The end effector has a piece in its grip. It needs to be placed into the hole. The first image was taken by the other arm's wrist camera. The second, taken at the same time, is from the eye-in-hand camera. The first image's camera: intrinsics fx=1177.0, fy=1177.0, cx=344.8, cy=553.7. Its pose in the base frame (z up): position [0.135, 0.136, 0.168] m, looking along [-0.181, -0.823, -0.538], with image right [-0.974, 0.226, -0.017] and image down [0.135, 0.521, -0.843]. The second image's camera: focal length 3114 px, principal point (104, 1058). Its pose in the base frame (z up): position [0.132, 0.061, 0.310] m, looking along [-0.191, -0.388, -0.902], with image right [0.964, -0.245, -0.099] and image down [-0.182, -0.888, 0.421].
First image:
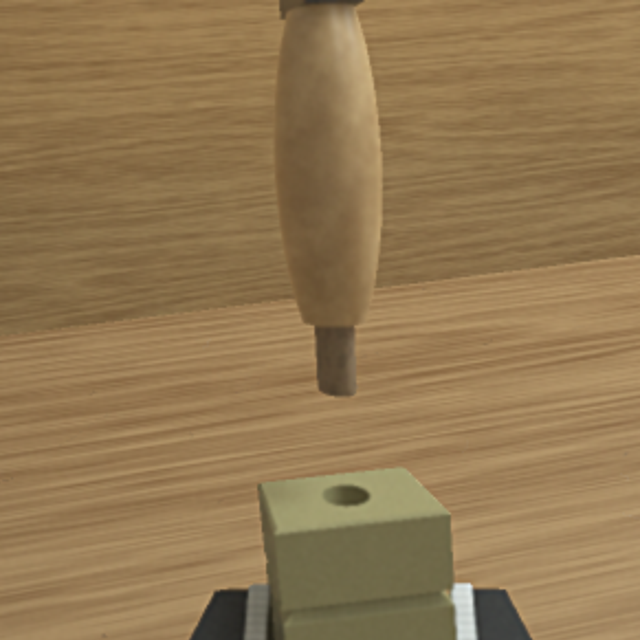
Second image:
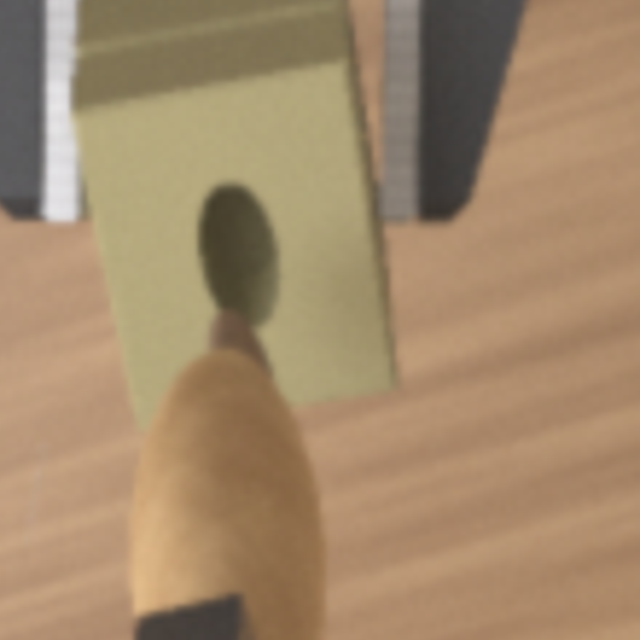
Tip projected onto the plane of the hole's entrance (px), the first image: (345, 490)
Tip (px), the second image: (242, 372)
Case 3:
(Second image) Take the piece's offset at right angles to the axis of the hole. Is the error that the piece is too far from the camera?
Yes
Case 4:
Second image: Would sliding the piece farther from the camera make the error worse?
Yes
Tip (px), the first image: (337, 390)
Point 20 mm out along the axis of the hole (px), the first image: (330, 310)
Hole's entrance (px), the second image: (239, 257)
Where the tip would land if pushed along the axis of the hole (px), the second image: (240, 287)
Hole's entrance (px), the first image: (345, 495)
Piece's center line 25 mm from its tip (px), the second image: (228, 578)
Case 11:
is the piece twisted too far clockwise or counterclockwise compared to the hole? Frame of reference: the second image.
counterclockwise
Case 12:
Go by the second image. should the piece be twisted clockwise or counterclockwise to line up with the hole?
clockwise
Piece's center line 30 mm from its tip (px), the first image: (324, 95)
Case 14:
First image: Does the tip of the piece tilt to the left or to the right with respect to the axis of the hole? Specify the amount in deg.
Left, 2.3 degrees
